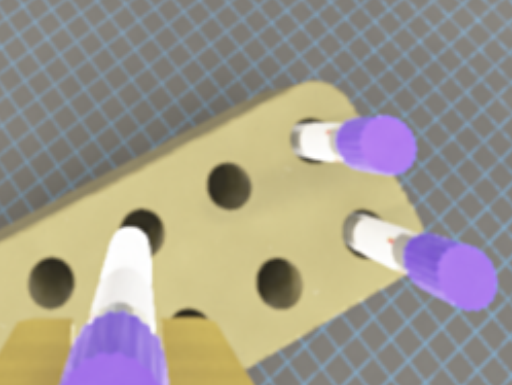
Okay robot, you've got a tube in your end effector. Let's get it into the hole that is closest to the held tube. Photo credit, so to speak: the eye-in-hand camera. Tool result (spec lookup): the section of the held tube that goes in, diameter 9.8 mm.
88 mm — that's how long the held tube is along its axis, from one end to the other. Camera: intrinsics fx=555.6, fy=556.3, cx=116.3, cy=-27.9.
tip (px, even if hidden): (129, 248)
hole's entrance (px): (142, 233)
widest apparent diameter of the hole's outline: 51 px
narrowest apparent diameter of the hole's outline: 46 px
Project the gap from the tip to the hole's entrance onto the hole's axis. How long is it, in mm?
Hard to tell when looking along the axis: probably 18 to 37 mm. A side view would help.
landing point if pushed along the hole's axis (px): (128, 233)
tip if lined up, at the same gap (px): (145, 248)
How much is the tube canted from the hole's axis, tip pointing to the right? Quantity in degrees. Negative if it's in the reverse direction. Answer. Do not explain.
+2
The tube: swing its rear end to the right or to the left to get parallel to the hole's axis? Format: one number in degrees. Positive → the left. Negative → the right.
-2
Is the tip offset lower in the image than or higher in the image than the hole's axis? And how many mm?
0.0 mm
